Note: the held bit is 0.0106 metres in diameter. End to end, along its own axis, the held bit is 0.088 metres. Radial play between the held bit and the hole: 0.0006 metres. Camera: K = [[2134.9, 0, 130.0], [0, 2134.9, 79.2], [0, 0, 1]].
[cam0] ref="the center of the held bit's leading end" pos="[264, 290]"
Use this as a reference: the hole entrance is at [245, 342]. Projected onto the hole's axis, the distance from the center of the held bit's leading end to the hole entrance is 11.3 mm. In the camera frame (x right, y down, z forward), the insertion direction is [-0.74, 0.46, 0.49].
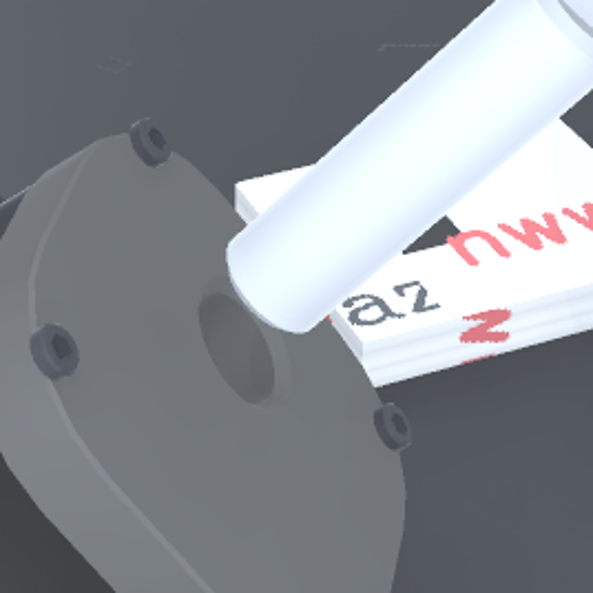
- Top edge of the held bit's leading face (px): [235, 253]
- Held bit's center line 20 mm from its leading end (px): [418, 154]
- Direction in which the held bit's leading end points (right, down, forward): [-0.63, 0.62, 0.47]
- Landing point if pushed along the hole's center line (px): [169, 341]
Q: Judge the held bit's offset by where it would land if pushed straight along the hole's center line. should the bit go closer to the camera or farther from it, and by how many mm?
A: farther from the camera, 12.2 mm
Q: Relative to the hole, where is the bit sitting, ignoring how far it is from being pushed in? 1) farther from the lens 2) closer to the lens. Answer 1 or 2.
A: 2
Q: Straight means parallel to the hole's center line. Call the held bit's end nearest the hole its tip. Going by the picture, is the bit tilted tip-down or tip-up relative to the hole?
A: tip-down
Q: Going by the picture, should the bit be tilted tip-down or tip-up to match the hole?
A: tip-up
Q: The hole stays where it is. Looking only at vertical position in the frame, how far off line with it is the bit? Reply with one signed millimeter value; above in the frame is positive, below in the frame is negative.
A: +3.5 mm
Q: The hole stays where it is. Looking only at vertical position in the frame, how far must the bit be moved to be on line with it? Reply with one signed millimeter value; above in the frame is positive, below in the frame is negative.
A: -3.5 mm
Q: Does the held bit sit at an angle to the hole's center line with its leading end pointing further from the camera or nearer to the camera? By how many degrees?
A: 1 deg further
